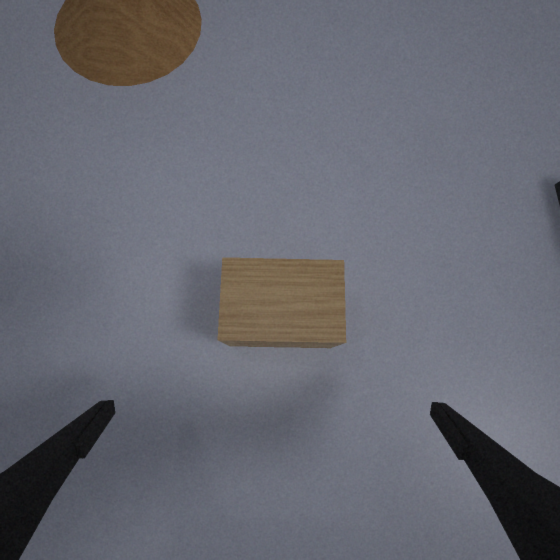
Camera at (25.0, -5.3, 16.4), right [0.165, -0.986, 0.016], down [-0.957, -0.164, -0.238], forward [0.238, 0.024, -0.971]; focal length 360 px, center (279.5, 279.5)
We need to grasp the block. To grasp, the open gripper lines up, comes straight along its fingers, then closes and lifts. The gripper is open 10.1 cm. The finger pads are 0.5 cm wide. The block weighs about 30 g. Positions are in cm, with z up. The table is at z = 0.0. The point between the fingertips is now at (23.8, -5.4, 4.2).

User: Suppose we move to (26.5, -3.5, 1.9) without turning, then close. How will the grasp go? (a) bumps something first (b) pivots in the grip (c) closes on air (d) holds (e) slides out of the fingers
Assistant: d
